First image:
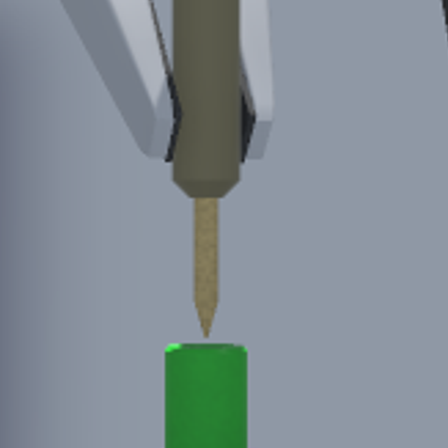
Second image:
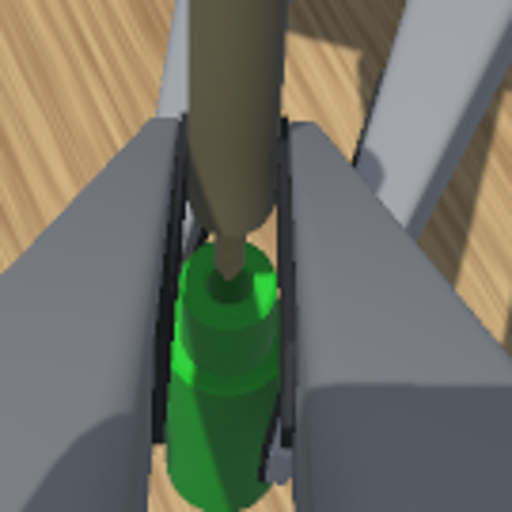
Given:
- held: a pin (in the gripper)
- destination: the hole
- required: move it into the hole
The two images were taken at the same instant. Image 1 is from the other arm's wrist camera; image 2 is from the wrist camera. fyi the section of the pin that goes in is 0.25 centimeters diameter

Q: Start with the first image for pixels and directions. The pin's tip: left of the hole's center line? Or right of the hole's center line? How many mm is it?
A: 0.0 mm
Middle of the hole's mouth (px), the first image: (206, 345)
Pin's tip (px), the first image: (206, 337)
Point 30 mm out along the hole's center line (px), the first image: (206, 35)
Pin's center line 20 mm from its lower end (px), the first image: (206, 130)
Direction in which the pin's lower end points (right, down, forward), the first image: [0.00, 1.00, -0.01]
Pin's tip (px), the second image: (228, 279)
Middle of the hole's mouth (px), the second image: (228, 281)
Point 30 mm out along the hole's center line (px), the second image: (235, 107)
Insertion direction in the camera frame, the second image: [-0.04, 0.57, 0.82]
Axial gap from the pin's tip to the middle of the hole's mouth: 0.8 mm
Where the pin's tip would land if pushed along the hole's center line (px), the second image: (228, 283)
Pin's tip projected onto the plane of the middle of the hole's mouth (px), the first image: (206, 345)

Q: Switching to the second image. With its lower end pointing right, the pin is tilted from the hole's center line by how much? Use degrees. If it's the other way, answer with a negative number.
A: 0

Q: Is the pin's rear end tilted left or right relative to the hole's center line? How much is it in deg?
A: 0°
